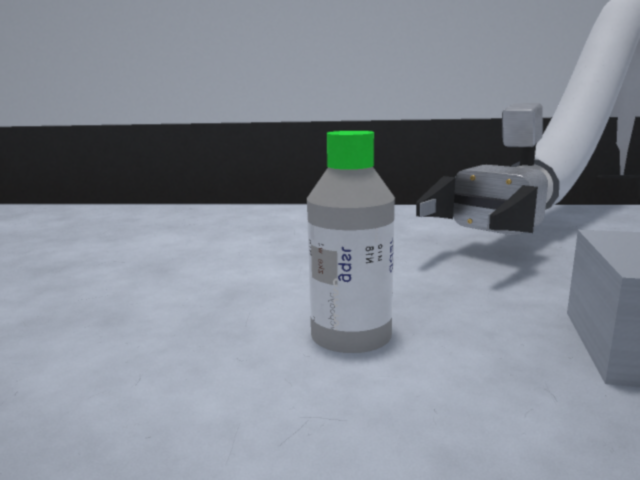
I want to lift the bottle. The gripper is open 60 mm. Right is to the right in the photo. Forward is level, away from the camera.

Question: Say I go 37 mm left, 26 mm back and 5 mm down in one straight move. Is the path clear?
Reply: Yes
